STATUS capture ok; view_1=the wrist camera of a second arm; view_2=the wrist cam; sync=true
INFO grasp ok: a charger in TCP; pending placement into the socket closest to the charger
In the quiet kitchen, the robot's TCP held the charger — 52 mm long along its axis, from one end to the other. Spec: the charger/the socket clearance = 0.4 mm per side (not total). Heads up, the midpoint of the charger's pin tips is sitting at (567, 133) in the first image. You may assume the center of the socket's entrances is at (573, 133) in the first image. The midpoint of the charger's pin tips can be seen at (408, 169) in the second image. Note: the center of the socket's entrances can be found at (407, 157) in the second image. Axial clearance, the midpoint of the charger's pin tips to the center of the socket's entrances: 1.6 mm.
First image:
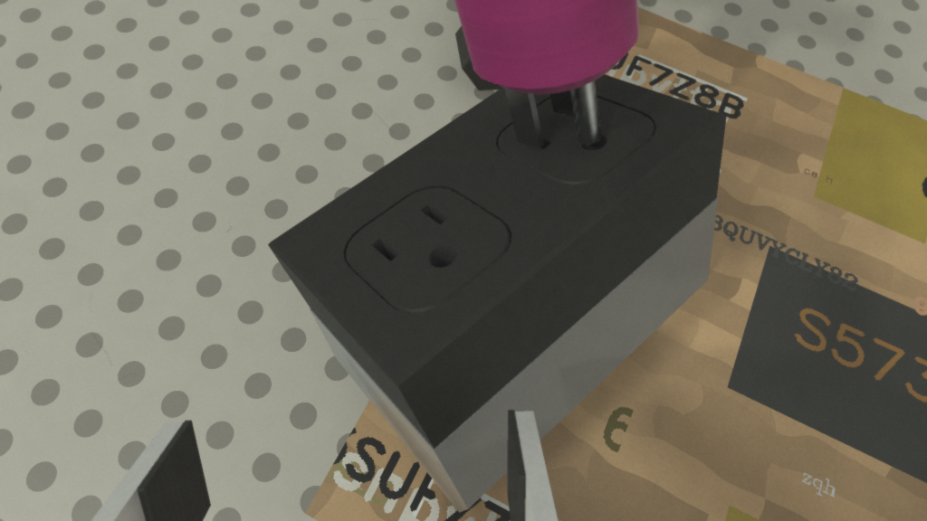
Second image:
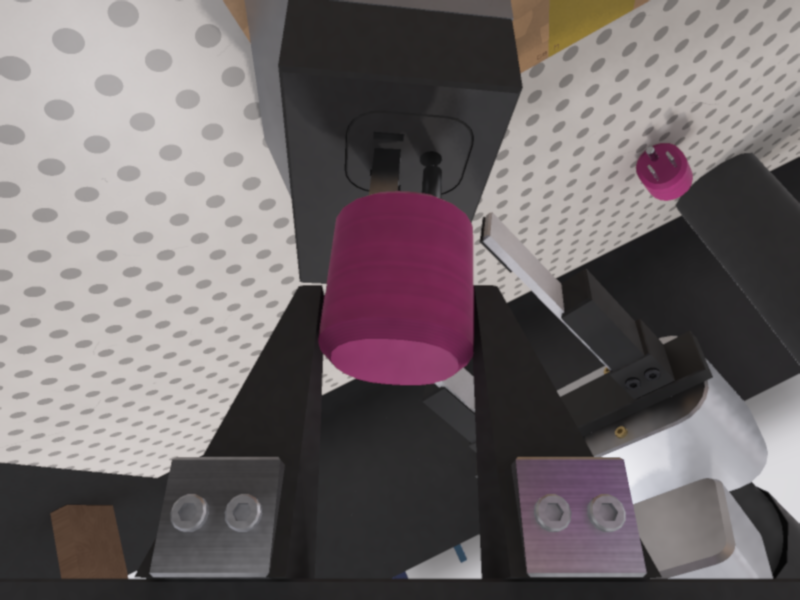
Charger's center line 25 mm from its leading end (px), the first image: (548, 21)
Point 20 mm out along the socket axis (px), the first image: (564, 48)
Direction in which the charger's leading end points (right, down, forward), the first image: [0.26, 0.70, 0.67]
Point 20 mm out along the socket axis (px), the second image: (407, 223)
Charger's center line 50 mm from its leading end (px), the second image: (395, 355)
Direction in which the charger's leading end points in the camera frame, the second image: [0.07, -0.88, 0.47]
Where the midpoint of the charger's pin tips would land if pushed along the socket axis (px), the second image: (408, 164)
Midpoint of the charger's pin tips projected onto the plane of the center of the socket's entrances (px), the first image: (568, 139)
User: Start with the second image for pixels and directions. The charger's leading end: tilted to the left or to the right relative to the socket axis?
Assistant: Right
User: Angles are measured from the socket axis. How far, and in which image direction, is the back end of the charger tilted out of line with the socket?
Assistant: 4° to the left
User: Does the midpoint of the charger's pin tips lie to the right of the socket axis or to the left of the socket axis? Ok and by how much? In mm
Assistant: 0 mm
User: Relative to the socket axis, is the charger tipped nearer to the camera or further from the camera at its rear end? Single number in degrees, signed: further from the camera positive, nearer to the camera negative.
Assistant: 0
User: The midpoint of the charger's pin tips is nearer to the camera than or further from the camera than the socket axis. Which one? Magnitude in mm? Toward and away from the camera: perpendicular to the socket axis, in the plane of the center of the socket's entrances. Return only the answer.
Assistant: Further, 2 mm
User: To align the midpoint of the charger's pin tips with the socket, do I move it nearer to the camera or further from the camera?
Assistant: Nearer
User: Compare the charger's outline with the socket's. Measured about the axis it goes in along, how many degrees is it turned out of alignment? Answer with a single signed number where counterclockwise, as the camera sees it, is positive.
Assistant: +6 degrees
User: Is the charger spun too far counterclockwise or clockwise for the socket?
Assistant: Counterclockwise
